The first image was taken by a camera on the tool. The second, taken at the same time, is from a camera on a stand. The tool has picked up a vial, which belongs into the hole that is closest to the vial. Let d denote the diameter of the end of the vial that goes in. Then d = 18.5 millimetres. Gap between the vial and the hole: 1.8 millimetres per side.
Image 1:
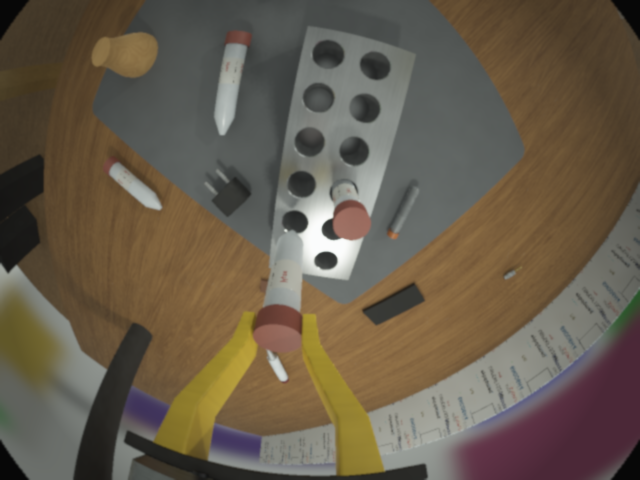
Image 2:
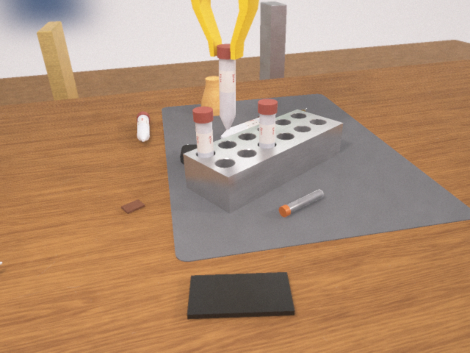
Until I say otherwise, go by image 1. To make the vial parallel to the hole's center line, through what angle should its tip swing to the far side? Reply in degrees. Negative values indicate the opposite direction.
-1
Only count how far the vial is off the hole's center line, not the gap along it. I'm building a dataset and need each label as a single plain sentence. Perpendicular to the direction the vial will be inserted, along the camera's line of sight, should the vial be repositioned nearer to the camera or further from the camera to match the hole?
It should be repositioned further from the camera.
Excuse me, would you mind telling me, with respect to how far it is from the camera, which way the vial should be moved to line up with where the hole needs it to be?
Farther from the camera
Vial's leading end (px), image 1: [292, 232]
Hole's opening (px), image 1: [294, 222]
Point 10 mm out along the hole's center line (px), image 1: [293, 228]
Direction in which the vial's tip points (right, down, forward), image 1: [-0.02, -0.52, 0.86]
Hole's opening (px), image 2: [227, 144]
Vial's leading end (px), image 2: [227, 129]
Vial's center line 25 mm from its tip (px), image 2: [227, 108]
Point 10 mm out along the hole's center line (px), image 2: [227, 136]
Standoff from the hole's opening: 19.6 mm
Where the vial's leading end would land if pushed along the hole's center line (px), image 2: [228, 144]
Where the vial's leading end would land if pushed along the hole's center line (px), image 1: [294, 220]
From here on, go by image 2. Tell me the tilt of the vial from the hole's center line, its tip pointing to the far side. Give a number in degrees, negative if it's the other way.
0
